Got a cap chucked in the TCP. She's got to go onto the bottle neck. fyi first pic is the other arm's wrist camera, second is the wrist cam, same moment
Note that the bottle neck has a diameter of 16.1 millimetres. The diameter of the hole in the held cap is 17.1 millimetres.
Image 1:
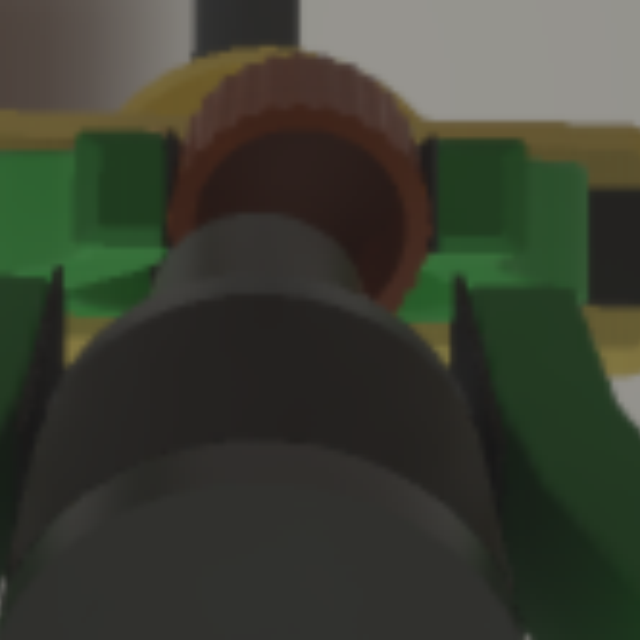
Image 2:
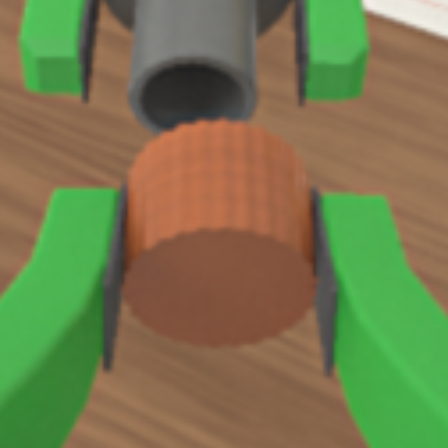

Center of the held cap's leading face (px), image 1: (299, 230)
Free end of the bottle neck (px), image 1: (257, 311)
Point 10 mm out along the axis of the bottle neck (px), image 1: (257, 256)
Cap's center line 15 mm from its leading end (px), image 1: (299, 169)
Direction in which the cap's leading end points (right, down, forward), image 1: [-0.03, 0.29, -0.96]
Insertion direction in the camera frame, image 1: [-0.01, 0.33, -0.94]
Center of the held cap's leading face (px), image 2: (218, 184)
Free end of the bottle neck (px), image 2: (192, 101)
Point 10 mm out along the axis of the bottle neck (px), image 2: (190, 162)
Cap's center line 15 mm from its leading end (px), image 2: (219, 287)
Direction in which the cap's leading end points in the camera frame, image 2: [0.00, -0.67, 0.74]
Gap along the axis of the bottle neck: 12.1 mm
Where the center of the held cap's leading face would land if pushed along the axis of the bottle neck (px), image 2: (219, 110)
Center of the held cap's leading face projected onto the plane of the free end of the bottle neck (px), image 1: (303, 295)
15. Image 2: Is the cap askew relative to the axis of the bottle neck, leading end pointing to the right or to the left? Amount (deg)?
Left, 1 degree
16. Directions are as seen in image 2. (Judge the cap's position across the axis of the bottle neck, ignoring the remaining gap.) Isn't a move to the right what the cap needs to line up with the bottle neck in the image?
No
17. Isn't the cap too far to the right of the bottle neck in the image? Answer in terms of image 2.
Yes
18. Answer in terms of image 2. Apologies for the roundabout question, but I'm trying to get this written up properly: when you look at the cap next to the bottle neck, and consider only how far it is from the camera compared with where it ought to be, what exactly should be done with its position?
Move it closer to the camera
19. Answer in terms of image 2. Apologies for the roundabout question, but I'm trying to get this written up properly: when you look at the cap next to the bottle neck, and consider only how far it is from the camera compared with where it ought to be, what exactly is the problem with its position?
It's too far from the camera
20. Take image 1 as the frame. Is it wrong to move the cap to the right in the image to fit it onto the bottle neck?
Yes
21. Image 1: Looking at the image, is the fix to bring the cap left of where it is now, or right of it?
The fix is to bring it left.
